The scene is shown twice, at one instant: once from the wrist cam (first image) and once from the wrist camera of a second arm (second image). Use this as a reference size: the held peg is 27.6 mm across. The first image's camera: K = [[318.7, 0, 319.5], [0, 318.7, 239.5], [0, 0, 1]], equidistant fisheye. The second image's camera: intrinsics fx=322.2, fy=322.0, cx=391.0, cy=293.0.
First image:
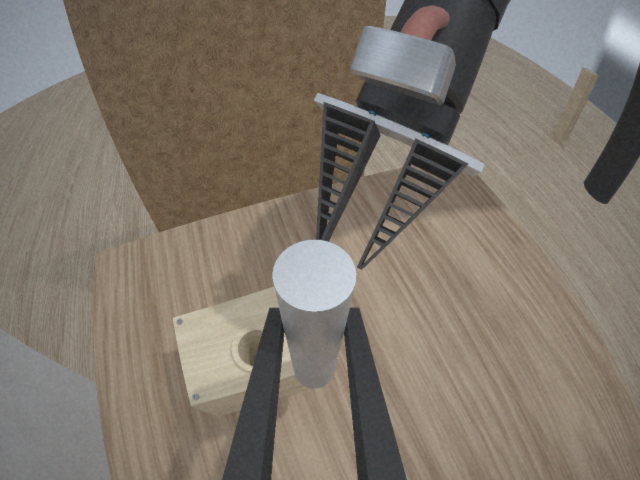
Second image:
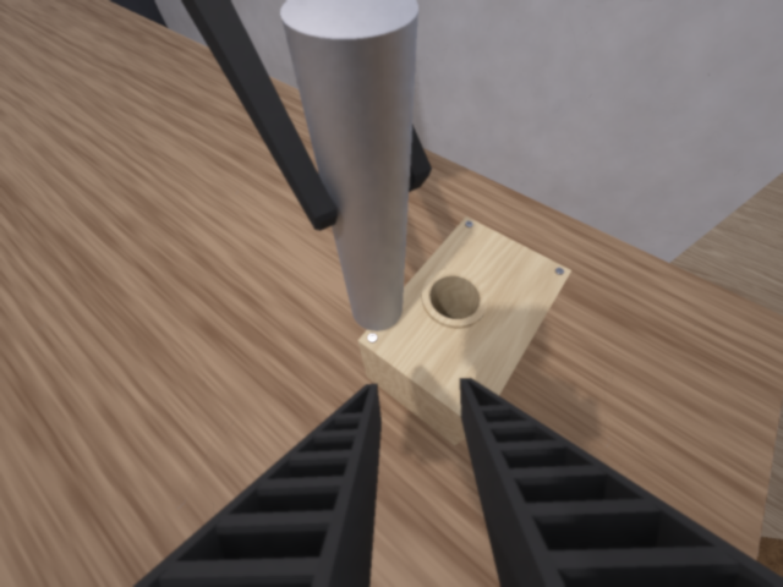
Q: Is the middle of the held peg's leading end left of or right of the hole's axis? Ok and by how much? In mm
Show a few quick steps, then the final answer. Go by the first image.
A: Bottom at (314, 369), hole at (256, 347)
Gap along the axis ≈ 1.1 mm
Pushed straight in, it lands at (314, 369)
Its miss has a component of 48.6 px right
Scale that way ≈ 1.42 px/mm
Offset = 48.6 / 1.42 = 34.2 mm
Answer: Right, 34.2 mm

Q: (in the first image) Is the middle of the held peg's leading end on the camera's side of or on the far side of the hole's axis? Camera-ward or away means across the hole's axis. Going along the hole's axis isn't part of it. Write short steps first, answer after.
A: The first image: bottom at (314, 369), hole at (256, 347)
The second image: bottom at (377, 307), hole at (455, 295)
Let g be the gap along the axis, d the offset away from the first image's camera, and s the offset to the right in the first image
s ≈ 34.2 mm
In the first image it looks -31.7 mm out along the axis: 0.35 g + 0.92 d - 0.2 s = -31.7
In the second image it looks -19.0 mm out along the axis: 0.53 g - 0.28 d - 0.8 s = -19.0
Solving: g = 1.2 mm, d = -27.5 mm
Answer: Camera's side
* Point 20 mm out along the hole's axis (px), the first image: (251, 338)
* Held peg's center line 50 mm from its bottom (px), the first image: (314, 347)
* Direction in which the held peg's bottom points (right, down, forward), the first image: [-0.02, 0.61, 0.80]
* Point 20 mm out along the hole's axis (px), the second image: (461, 275)
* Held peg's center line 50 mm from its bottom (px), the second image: (372, 250)
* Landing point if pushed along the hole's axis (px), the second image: (377, 308)

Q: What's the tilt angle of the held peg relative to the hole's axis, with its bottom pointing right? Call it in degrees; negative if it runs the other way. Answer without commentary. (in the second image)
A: 0

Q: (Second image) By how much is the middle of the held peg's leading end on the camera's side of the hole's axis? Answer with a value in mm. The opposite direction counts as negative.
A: 14.5

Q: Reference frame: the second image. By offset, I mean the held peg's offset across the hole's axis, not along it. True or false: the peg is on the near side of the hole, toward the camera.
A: True
